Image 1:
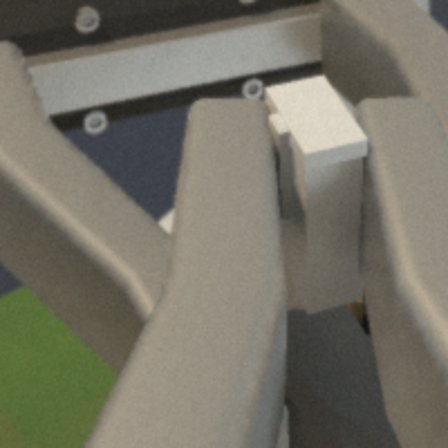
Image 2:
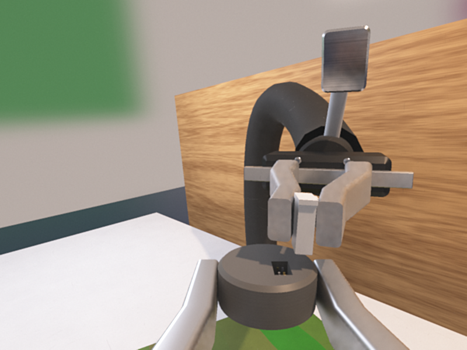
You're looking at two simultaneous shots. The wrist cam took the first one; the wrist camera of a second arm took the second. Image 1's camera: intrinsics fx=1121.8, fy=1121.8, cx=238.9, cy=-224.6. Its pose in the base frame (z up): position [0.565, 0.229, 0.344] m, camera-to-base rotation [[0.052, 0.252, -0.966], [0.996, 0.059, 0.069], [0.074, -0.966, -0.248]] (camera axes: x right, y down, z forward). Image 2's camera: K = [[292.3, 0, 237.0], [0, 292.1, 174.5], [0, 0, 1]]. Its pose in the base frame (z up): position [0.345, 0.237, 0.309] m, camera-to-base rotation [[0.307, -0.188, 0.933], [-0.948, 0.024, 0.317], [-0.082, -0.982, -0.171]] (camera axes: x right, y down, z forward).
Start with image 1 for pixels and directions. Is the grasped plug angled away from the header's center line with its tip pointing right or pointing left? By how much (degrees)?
Right, 2°

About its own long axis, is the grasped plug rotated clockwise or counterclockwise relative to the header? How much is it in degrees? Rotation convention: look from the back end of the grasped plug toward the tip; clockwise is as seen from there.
Clockwise, 3°

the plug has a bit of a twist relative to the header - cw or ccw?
cw

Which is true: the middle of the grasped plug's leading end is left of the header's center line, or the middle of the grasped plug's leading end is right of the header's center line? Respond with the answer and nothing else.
Left

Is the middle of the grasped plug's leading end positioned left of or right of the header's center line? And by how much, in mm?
Left, 6.3 mm

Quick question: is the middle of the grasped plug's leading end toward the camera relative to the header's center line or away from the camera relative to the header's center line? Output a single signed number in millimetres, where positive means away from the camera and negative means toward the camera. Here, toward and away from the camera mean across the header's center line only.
-5.4

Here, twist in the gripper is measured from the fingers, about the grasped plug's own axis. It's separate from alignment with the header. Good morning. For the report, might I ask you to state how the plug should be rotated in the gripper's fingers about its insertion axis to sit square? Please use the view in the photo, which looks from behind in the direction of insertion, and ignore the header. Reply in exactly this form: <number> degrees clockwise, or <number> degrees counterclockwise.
16 degrees clockwise

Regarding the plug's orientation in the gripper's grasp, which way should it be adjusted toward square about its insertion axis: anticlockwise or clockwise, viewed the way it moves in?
Clockwise

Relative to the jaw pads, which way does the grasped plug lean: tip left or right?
Right
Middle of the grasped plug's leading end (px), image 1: [317, 274]
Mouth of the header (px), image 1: [370, 293]
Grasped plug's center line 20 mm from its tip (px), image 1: [314, 125]
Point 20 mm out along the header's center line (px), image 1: [376, 150]
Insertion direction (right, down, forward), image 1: [0.00, 0.96, 0.29]
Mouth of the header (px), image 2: [281, 267]
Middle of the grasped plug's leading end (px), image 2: [301, 249]
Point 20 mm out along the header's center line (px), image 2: [282, 219]
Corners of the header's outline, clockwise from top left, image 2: [271, 261], [287, 261], [292, 274], [274, 274]
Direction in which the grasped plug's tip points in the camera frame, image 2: [-0.05, 0.99, 0.15]
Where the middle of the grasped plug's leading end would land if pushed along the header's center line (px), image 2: [300, 265]
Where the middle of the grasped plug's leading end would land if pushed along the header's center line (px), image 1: [316, 323]
